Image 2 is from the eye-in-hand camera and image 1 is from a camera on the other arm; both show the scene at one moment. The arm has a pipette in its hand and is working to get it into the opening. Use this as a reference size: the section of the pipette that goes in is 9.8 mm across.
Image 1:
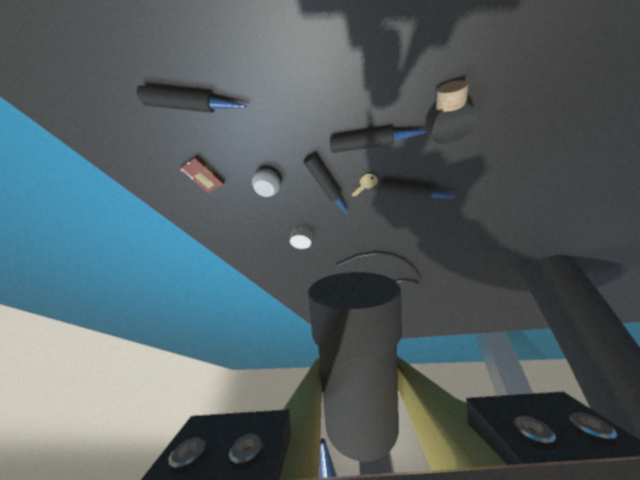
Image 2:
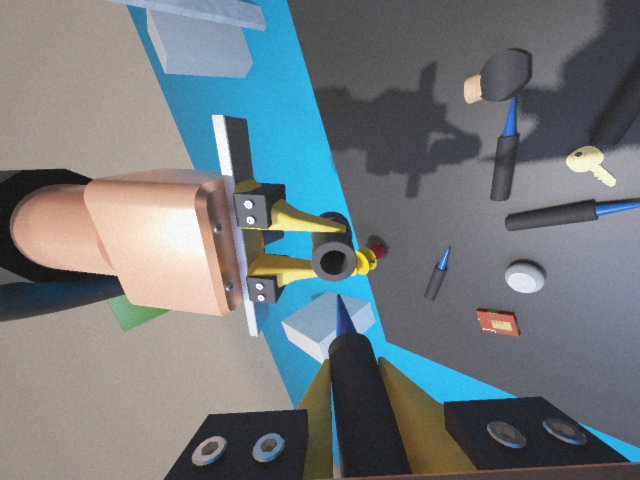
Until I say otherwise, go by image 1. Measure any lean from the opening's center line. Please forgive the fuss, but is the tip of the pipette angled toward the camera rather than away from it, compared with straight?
Yes
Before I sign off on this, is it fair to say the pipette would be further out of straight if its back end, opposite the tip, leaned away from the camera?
Yes
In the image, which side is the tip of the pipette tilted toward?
Left
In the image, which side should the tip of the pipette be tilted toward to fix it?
Right
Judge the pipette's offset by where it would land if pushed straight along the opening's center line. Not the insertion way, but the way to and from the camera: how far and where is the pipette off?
2 mm too far from the camera
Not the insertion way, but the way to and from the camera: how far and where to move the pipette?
2 mm closer to the camera
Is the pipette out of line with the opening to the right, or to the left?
left
